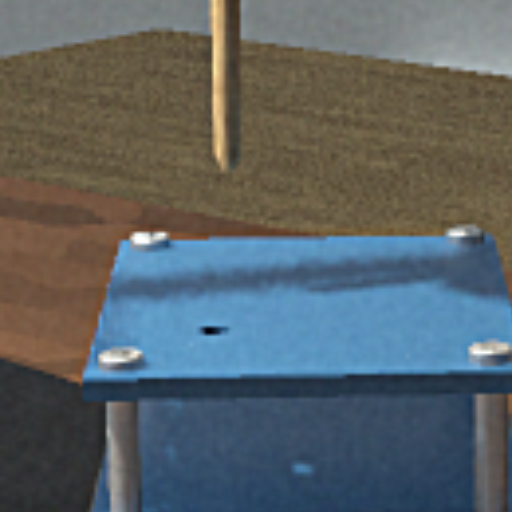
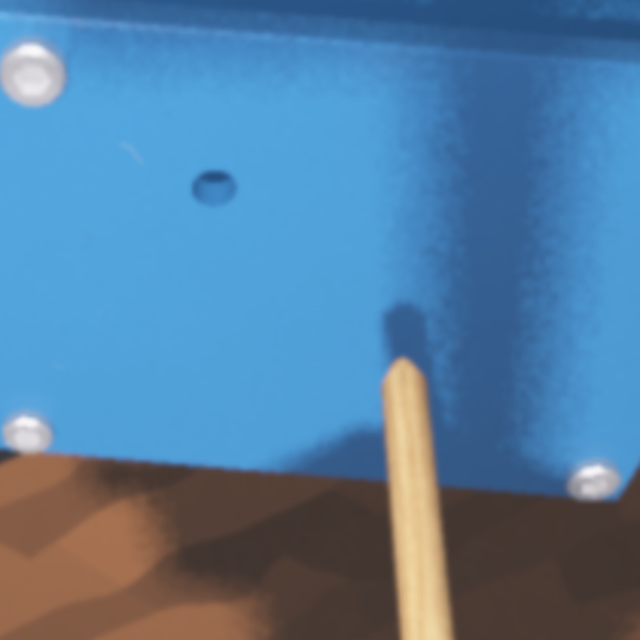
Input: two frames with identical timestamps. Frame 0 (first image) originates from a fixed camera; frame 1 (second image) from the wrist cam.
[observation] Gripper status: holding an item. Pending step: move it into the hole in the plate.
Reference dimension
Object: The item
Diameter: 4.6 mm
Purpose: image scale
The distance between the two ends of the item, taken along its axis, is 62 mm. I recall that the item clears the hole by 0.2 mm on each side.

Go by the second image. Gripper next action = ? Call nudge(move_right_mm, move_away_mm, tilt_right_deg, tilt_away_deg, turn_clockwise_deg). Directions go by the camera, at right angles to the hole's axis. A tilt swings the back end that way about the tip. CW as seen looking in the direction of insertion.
nudge(-19.8, -6.0, -2, 0, 0)
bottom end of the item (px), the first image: (229, 170)
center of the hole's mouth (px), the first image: (214, 330)
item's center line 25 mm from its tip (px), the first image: (225, 19)
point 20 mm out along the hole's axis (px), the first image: (211, 207)
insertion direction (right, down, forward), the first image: [0.00, 0.97, 0.23]
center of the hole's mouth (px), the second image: (214, 188)
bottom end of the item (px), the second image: (401, 364)
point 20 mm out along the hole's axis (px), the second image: (208, 322)
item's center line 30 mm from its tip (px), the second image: (424, 606)
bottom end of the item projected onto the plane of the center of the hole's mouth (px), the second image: (395, 219)
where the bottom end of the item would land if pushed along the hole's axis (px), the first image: (232, 297)

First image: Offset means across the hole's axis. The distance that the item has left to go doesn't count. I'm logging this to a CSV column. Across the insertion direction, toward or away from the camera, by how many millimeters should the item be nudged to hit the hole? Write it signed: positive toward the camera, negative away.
20.5

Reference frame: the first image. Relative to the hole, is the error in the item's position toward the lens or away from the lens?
Away from the lens

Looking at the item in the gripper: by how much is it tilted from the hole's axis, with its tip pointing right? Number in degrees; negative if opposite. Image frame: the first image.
0
